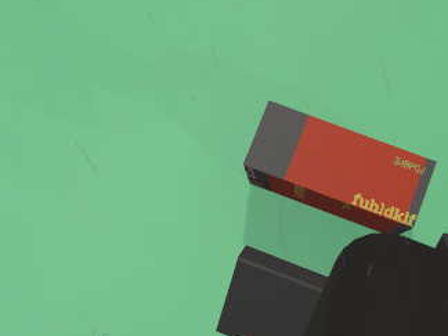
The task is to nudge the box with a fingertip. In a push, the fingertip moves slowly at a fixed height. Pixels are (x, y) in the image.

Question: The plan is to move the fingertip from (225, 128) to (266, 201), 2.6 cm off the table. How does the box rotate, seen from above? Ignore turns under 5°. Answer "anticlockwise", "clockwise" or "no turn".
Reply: anticlockwise
